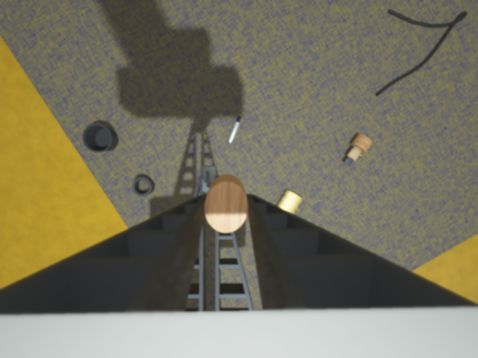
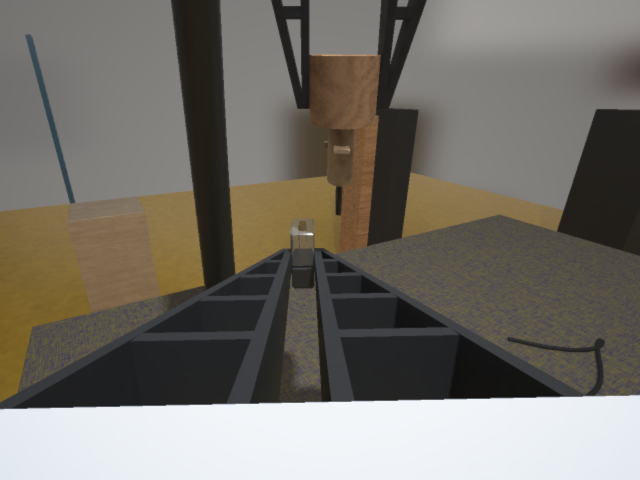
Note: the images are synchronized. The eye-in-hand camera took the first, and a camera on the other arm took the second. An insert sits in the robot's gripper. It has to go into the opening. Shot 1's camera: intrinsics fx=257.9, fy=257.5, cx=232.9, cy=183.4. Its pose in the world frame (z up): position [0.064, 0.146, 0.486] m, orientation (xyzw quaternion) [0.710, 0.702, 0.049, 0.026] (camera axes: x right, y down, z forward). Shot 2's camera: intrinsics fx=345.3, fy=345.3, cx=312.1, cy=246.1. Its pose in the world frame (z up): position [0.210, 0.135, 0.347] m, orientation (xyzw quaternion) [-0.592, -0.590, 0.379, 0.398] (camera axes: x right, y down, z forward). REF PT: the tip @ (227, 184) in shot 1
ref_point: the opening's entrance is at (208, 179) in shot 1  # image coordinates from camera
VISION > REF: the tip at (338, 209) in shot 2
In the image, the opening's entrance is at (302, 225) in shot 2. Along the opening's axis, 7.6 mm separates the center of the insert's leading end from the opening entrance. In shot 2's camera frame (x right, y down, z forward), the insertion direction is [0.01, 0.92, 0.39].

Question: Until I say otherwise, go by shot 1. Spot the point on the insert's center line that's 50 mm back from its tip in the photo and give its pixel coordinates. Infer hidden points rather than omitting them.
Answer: (226, 206)

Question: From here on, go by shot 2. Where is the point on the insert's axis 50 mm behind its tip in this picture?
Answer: (344, 60)

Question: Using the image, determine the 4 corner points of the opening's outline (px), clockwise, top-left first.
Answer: (299, 220), (306, 220), (306, 231), (298, 231)

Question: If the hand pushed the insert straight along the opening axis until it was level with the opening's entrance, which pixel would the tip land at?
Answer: (337, 228)

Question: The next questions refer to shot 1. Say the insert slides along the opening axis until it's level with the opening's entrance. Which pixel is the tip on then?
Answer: (227, 183)

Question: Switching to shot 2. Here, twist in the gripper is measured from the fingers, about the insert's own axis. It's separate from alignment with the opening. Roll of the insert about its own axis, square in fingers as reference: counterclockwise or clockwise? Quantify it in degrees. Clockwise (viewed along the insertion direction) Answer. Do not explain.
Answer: Clockwise, 4°

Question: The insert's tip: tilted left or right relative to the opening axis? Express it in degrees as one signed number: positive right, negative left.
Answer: -1

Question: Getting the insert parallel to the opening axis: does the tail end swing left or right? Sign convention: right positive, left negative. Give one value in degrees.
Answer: -1

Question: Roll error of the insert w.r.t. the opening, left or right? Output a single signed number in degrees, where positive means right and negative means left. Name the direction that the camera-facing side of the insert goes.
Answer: -4

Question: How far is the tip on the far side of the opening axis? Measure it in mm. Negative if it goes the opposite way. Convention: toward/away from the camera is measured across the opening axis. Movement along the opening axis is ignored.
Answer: -3

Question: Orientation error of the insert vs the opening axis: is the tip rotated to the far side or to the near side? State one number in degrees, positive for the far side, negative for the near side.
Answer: 7

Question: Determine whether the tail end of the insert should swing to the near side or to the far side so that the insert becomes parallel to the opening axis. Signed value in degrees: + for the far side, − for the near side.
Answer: 7
